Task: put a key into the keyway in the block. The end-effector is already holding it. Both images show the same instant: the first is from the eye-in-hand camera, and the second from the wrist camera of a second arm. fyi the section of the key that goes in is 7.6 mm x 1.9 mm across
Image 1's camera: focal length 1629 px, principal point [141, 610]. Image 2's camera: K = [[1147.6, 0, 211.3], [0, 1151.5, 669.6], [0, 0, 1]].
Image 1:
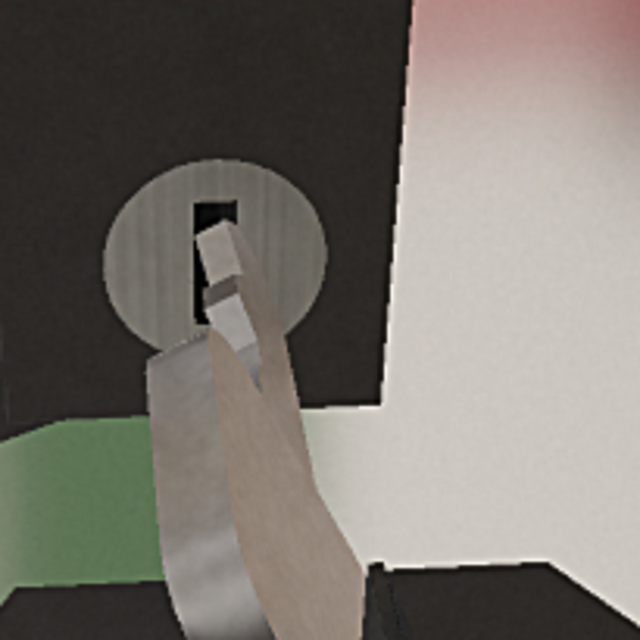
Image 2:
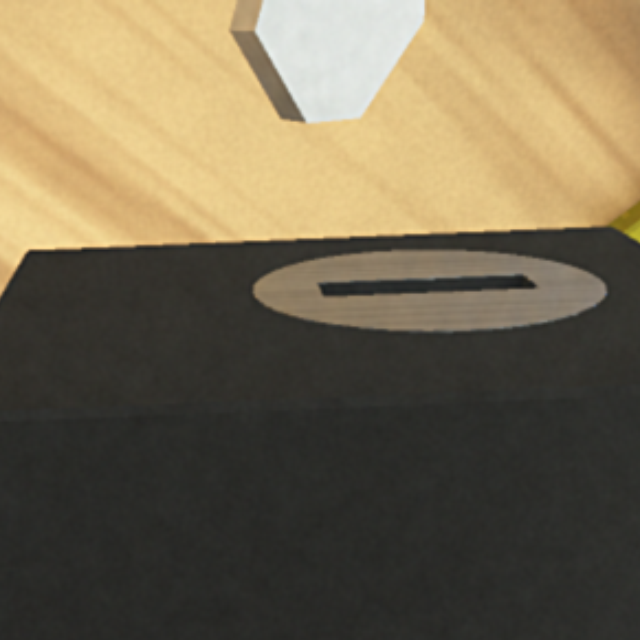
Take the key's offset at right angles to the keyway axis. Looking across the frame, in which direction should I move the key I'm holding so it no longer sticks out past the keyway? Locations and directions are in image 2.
To the right.
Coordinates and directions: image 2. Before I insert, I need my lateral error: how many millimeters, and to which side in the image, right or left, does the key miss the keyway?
4.2 mm, left
